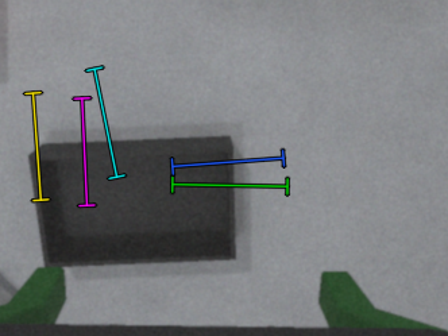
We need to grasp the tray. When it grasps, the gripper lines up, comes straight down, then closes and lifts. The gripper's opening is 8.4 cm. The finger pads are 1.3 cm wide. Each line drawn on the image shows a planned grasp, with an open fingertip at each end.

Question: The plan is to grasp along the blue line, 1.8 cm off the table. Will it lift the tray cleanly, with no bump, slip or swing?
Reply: Yes
